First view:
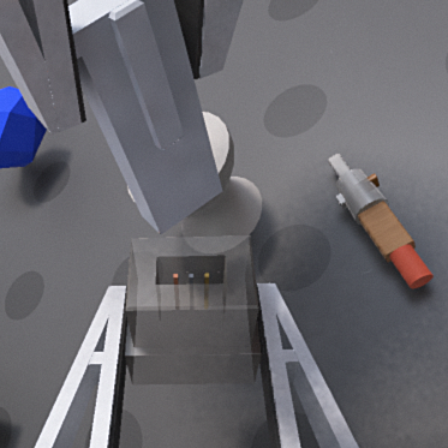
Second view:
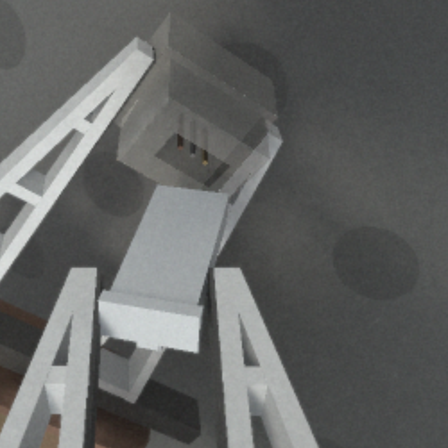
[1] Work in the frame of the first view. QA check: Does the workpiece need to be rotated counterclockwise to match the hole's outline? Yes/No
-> No
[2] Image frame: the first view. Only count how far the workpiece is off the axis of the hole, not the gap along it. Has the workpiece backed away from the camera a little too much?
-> Yes
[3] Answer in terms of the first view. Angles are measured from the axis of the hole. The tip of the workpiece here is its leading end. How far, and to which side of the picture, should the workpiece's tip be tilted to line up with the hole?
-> 13° to the left
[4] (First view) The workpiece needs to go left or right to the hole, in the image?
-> Right
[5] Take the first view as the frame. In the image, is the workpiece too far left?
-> Yes
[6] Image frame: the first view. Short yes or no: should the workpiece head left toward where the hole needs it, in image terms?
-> No
